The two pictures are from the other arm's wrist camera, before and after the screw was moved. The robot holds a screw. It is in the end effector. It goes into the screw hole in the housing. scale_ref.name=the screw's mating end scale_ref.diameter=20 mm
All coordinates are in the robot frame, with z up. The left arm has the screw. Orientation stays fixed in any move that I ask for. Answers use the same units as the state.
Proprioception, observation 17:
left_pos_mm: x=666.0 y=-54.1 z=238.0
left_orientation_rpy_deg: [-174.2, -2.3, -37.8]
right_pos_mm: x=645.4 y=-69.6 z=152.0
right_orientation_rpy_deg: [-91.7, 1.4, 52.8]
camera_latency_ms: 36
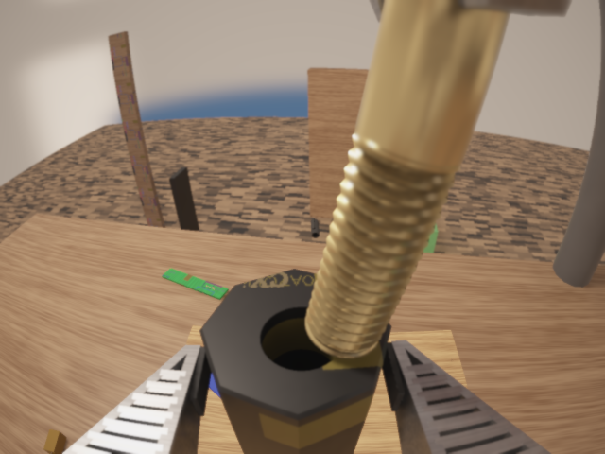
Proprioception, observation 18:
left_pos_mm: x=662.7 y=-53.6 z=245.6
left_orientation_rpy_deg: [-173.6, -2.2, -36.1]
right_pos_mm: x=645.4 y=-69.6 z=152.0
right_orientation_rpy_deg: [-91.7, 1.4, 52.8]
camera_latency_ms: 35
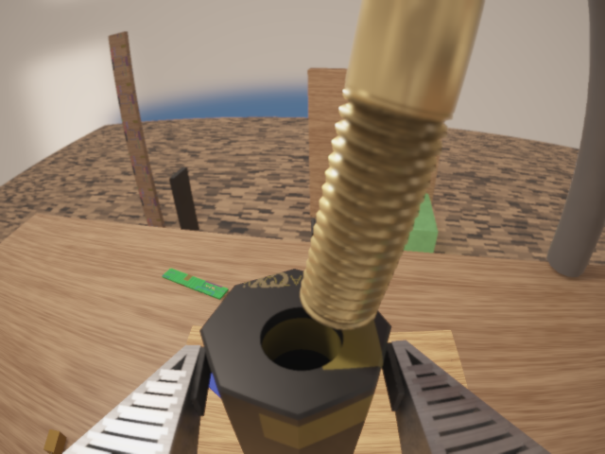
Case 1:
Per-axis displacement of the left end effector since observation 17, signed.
x=-3.3 y=0.5 z=7.6
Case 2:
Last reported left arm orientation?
[-173.6, -2.2, -36.1]
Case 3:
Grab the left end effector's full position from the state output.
x=662.7 y=-53.6 z=245.6
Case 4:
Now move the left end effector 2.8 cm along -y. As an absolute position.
x=662.7 y=-81.6 z=245.6
